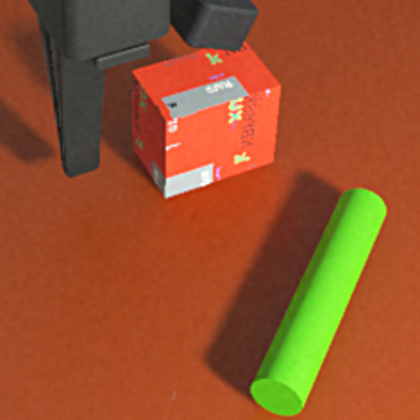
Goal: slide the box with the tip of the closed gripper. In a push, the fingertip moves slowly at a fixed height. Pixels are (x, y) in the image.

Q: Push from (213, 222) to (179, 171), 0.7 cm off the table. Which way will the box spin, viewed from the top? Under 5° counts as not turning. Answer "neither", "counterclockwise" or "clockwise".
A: clockwise
